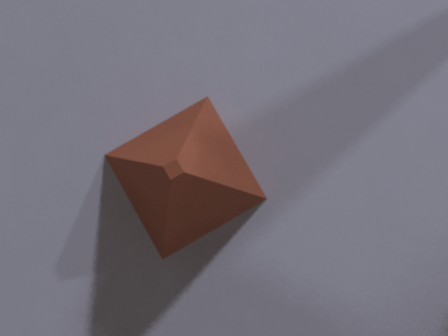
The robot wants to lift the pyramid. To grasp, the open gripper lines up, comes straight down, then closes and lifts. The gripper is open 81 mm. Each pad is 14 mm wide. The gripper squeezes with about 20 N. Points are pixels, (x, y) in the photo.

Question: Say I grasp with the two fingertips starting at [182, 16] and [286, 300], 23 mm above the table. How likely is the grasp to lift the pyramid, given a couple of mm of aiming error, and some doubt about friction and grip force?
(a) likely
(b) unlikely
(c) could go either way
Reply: b
